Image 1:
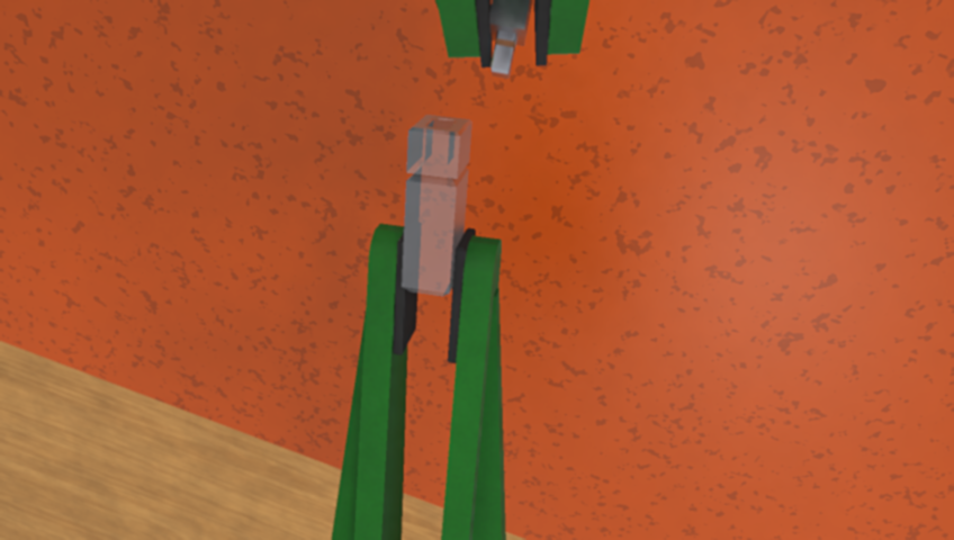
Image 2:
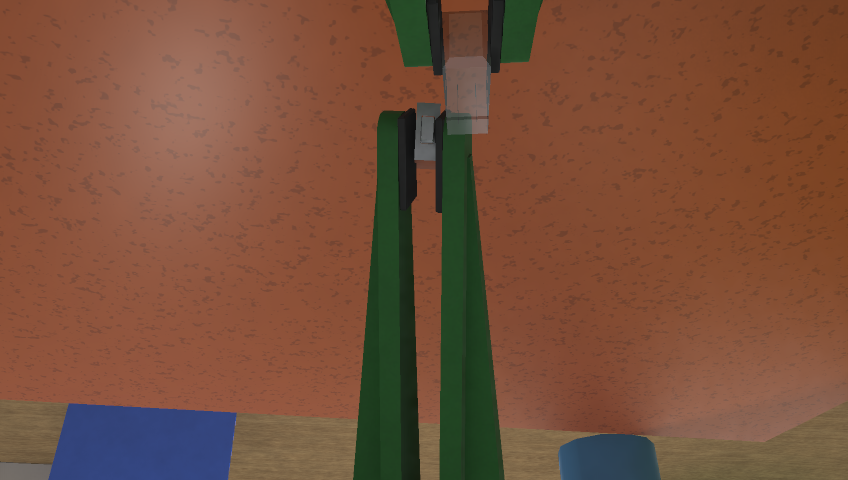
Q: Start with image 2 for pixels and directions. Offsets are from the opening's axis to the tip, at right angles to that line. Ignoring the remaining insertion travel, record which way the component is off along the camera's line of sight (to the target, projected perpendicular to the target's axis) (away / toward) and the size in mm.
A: Away, 0.7 mm
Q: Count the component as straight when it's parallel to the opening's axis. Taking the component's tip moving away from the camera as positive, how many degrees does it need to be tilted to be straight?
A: 18°
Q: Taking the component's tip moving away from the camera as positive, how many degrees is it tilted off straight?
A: -18°
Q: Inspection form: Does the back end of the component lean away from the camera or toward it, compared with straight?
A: The back end leans 18° away from the camera.
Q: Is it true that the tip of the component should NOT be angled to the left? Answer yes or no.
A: no
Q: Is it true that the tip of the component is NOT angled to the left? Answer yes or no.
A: yes
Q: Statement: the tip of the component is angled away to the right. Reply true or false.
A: true
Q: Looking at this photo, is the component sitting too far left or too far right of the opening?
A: It's sitting too far left.
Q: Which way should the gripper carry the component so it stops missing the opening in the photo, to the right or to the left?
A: It should carry it to the right.
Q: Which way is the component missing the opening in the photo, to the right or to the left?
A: It's missing it to the left.
